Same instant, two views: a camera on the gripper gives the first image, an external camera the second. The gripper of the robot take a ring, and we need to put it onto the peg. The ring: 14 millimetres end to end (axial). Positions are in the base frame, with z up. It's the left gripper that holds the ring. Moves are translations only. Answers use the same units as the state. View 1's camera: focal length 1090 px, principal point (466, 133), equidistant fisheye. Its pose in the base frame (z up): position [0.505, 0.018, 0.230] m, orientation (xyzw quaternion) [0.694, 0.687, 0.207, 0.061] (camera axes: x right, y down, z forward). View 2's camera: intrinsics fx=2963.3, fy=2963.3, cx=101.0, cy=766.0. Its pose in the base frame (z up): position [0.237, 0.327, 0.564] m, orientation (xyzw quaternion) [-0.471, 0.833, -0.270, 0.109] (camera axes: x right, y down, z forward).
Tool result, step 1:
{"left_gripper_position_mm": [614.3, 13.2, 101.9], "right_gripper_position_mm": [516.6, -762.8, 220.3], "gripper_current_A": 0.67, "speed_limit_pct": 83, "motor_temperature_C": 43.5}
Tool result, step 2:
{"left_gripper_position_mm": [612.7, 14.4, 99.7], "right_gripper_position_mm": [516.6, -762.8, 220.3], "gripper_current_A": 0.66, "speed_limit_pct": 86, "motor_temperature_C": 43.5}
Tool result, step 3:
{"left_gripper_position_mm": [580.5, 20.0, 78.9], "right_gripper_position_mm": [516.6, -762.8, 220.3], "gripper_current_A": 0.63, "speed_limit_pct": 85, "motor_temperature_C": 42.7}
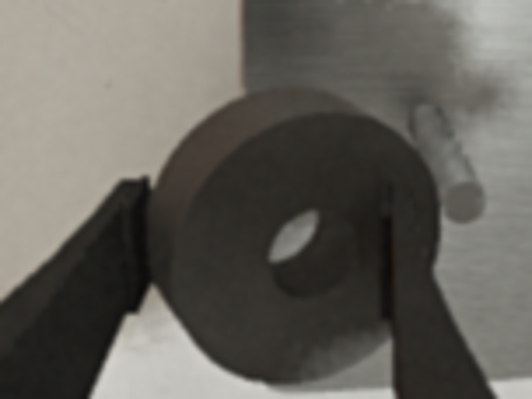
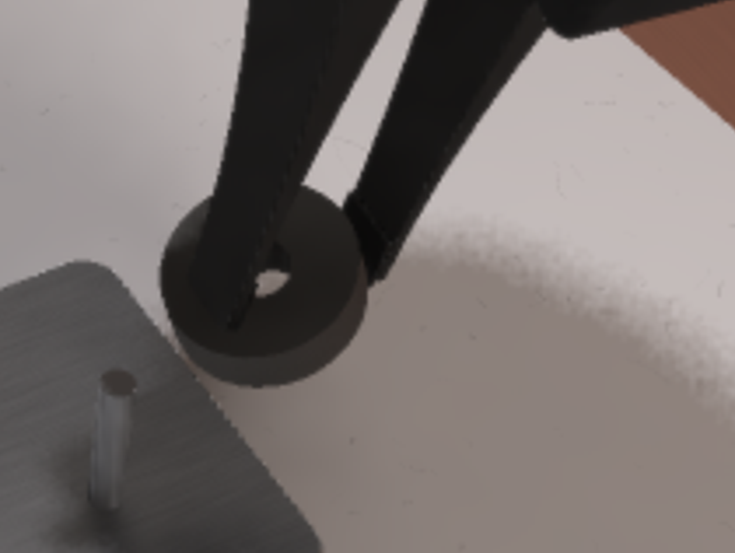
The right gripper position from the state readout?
[516.6, -762.8, 220.3]
